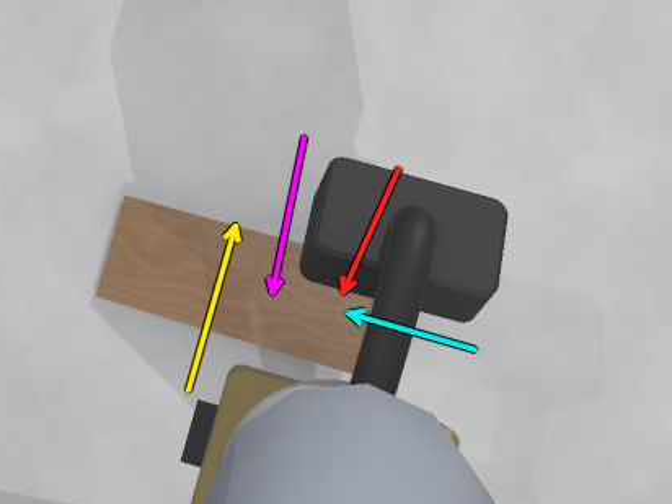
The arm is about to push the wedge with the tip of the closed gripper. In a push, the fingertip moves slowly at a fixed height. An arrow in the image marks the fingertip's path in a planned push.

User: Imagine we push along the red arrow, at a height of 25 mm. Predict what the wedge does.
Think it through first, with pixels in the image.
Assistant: The push goes from (398, 169) to (343, 292).
In the image, it goes mostly down.
The center of mass is at (271, 292).
The push's line passes right of the center of mass.
Pushing down, right of the center of mass, turns it clockwise.
Answer: It slides, and turns clockwise by about 15° (seen from above).
